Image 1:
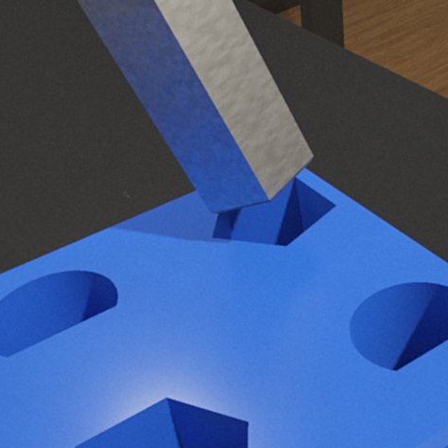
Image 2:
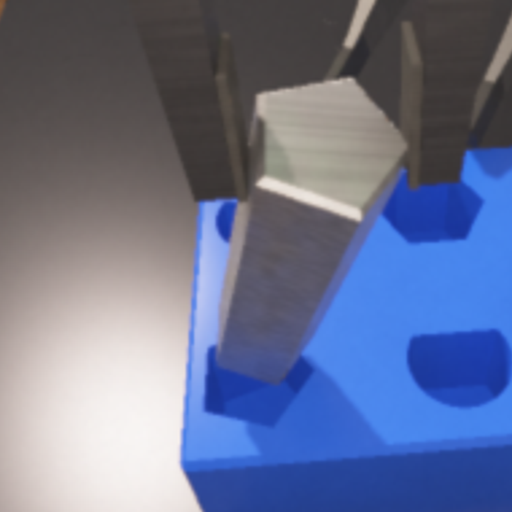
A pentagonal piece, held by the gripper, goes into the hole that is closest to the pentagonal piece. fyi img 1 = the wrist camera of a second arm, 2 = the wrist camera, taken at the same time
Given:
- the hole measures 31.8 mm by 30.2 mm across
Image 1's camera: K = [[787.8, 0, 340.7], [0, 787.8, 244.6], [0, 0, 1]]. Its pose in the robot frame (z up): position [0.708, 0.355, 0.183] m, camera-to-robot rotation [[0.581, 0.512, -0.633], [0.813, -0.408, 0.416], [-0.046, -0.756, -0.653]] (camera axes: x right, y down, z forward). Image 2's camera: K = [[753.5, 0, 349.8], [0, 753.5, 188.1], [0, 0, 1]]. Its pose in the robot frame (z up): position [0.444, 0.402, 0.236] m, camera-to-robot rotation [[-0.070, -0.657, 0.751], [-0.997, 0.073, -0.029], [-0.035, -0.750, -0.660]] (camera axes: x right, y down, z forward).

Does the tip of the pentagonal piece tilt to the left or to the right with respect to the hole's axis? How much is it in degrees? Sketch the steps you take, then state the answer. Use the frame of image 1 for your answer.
Tip at (261, 181)
30 mm back along its center line: (197, 70)
If it were straight, that would be at (238, 62)
The difference has a component of 42.1 px to the left
At about 4.65 px/mm, that's 42.1 / 4.65 = 9.1 mm
Its tail end leans asin(9.1 / 30) = 18° that way, so its tip points to the right
So: 18 degrees right

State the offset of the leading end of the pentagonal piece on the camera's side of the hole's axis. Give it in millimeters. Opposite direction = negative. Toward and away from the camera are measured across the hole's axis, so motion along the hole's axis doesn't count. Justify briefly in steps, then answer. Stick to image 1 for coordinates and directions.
Image 1: tip at (261, 181), hole at (270, 210)
Image 2: tip at (260, 336), hole at (254, 374)
Let g be the gap along the axis, d the offset away from image 1's camera, and s the offset to the right in image 1
s ≈ -0.9 mm
In image 1 it looks 7.1 mm out along the axis: 0.84 g + 0.54 d = 7.1
In image 2 it looks 9.1 mm out along the axis: 0.5 g - 0.68 d + 0.53 s = 9.1
Solving: g = 11.9 mm, d = -5.3 mm
So: 5.3

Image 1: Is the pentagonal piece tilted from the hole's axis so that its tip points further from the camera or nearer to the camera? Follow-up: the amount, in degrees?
7 degrees nearer
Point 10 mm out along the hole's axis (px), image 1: (264, 176)
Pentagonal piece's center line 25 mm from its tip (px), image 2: (272, 303)
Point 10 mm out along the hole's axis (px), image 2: (249, 356)
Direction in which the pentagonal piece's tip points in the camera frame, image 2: [-0.21, 0.49, 0.85]
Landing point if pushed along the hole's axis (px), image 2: (265, 359)
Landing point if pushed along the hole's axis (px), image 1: (269, 223)

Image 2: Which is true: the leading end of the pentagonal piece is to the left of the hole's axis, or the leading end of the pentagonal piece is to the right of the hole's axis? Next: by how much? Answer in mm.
4.0 mm right

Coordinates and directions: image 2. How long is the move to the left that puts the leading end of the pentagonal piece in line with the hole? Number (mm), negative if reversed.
4.0
